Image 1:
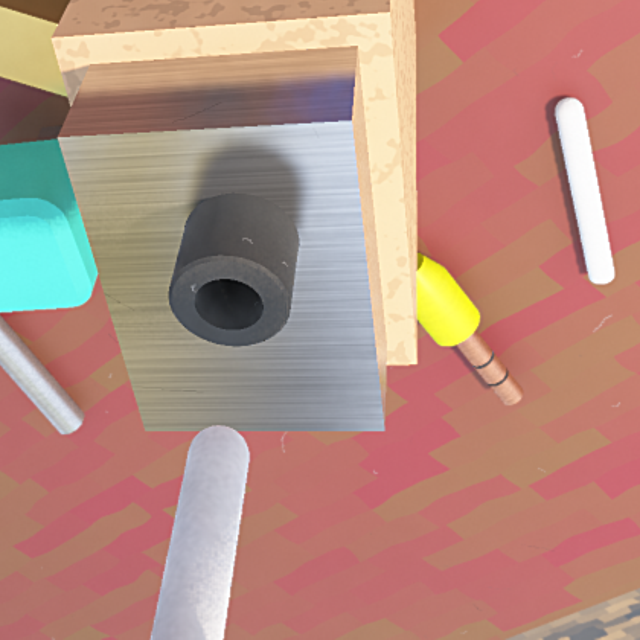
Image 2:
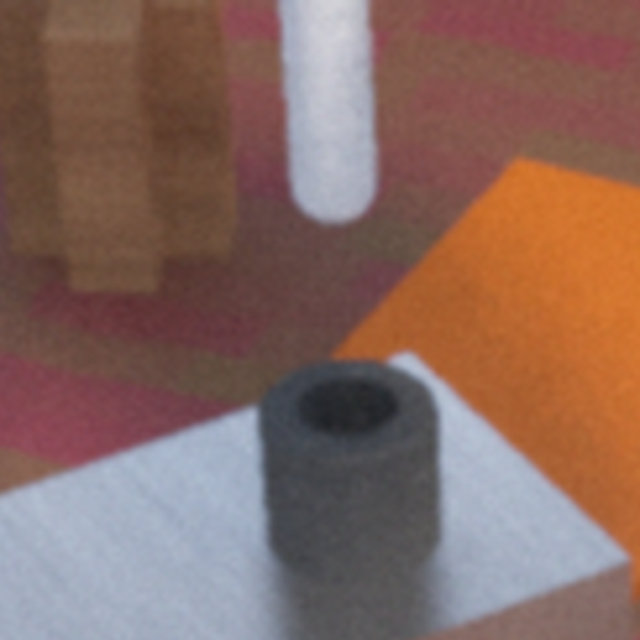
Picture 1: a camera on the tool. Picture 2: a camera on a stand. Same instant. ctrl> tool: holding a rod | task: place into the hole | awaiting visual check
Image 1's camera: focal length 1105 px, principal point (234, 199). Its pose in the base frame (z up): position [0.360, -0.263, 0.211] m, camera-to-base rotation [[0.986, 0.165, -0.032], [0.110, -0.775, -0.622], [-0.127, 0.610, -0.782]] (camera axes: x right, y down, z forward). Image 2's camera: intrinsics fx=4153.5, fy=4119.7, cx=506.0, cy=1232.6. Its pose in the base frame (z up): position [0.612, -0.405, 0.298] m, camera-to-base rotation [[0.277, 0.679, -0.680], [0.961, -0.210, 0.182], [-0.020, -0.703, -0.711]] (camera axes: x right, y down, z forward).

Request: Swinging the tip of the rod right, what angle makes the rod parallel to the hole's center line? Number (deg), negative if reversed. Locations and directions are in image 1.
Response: 0
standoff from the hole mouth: 17 mm
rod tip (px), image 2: (335, 215)
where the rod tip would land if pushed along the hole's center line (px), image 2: (347, 420)
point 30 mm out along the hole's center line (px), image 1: (184, 537)
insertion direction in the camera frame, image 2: [0.02, 0.70, 0.71]
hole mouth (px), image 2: (347, 406)
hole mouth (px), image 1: (228, 304)
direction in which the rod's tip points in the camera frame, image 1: [0.13, -0.61, 0.78]
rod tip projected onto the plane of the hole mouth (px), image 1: (244, 310)
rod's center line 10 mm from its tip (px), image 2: (328, 89)
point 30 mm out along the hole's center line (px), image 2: (327, 41)
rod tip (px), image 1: (222, 433)
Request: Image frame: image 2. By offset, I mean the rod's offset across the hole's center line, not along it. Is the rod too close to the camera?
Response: Yes.
